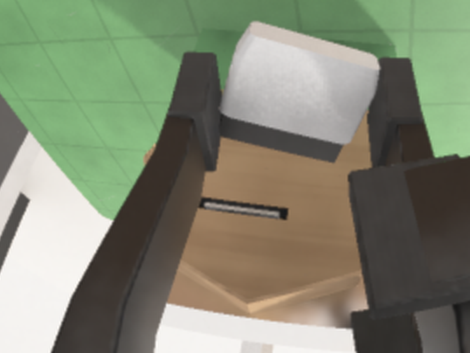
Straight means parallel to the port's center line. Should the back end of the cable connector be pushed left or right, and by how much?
Left, 19°
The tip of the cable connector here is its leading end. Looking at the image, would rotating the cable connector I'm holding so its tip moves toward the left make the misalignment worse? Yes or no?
Yes
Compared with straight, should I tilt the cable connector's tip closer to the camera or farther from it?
Farther from the camera.
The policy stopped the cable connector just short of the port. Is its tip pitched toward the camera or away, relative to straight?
Its tip is pitched toward the camera.
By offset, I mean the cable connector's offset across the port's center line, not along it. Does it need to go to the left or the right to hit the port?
left
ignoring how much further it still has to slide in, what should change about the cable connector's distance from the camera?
make it farther
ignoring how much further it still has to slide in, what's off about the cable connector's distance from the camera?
it's too close
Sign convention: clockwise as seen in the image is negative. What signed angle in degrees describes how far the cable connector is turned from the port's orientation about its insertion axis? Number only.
5
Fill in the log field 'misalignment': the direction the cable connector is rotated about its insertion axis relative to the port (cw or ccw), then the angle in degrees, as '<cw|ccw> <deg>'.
ccw 5
